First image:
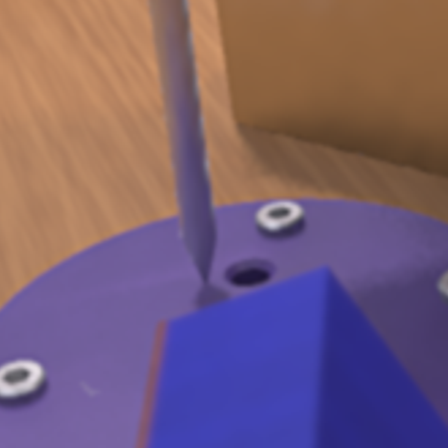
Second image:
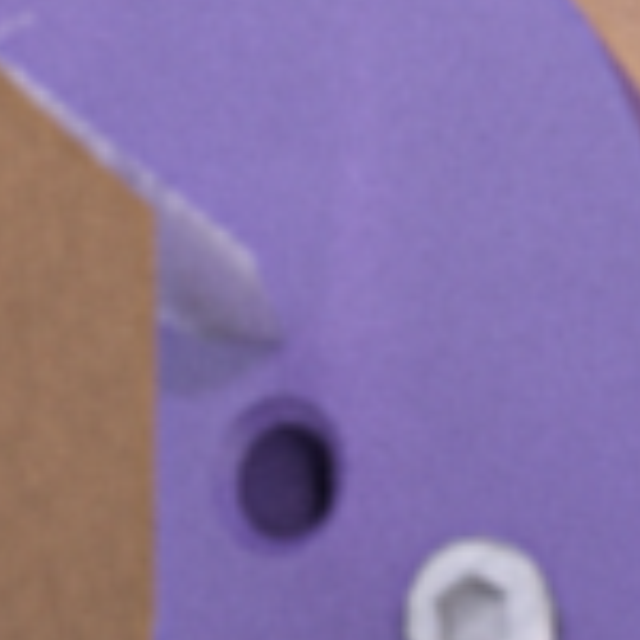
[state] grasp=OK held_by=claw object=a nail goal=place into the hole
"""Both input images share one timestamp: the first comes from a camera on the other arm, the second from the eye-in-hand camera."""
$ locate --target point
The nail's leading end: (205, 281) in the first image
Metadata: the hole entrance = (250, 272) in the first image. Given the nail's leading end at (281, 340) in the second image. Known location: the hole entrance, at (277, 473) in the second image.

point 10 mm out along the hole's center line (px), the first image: (240, 206)
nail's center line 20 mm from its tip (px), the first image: (187, 148)
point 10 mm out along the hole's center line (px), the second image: (186, 399)
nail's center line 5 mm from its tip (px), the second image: (233, 305)
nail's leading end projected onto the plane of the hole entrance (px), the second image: (282, 341)
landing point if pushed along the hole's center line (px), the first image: (205, 282)

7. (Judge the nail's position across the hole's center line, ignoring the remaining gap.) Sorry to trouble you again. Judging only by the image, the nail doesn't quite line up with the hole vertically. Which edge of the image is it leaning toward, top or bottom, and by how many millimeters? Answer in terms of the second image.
Top, 4.8 mm

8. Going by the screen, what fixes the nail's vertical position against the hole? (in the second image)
Bring it lower

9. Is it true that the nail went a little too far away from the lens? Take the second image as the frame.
Yes

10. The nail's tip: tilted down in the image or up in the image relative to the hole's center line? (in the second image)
up

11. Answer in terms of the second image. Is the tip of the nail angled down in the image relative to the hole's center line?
no

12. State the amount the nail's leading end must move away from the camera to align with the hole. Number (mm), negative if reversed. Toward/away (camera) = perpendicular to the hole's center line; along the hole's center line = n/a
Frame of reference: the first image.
0.8

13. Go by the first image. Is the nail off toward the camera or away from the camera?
toward the camera

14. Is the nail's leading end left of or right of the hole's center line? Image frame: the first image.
left

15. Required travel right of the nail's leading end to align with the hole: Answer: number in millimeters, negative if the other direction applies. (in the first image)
6.0
